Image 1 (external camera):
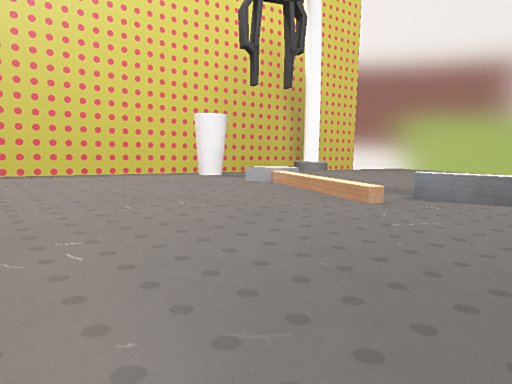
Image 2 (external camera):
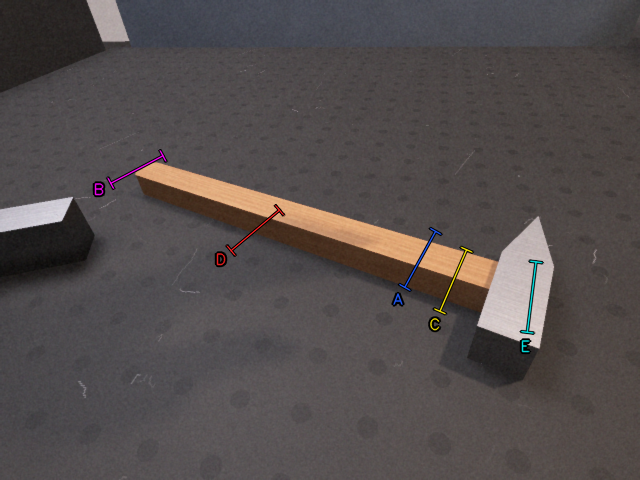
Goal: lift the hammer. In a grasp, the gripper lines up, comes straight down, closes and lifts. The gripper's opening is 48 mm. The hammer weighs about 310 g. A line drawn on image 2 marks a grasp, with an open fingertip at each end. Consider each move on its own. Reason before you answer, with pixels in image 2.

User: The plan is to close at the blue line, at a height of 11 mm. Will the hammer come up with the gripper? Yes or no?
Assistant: Open fingertips: [404, 287] and [435, 231]
Way in: clear.
The fingers overlap it by 6 mm from their tips.
Width at the pads: 19 mm
Once gripped, the pads press on it head-on.
Weight: about 310 g
Center of mass: [468, 280], 26 mm horizontally from the middle of where it's gripped
The pads can hold that.
Answer: Yes

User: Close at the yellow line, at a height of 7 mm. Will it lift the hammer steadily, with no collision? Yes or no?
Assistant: Open fingertips: [439, 311] and [466, 249]
Way in: clear.
The fingers overlap it by 10 mm from their tips.
Width at the pads: 19 mm
Once gripped, the pads press on it head-on.
Weight: about 310 g
Center of mass: [468, 280], 7 mm horizontally from the middle of where it's gripped
The pads can hold that.
Answer: Yes
